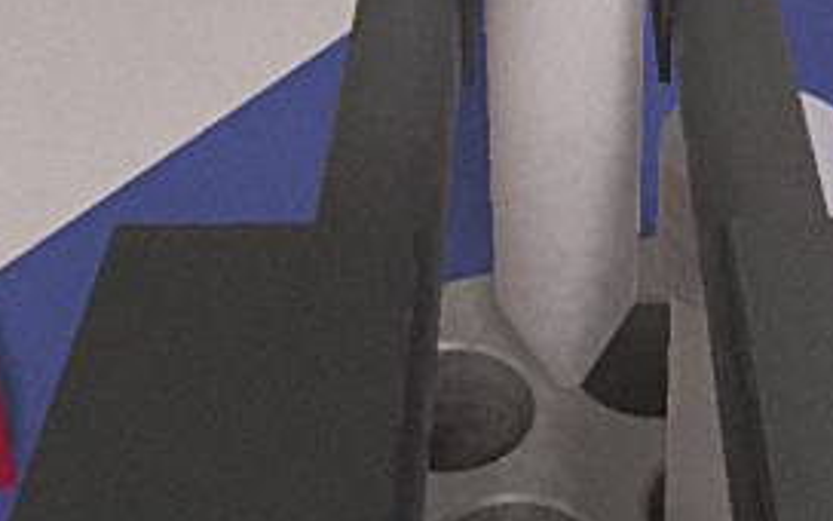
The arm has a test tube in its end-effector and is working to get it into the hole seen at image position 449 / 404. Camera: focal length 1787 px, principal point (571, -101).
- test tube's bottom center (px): (567, 375)
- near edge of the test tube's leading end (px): (568, 388)
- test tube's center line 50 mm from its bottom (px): (564, 18)
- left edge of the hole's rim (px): (364, 407)
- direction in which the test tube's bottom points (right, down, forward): [0.00, 0.85, 0.53]
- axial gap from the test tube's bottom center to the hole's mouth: 4 mm
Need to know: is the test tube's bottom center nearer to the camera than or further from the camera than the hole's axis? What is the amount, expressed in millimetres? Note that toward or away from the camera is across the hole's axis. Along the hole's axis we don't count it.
nearer, 1 mm
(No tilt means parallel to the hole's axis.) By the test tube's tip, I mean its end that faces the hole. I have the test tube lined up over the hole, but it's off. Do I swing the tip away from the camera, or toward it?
Toward the camera.
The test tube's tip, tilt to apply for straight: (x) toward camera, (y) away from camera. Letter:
x
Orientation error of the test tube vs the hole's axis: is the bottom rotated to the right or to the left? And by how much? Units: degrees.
right, 0.2 deg
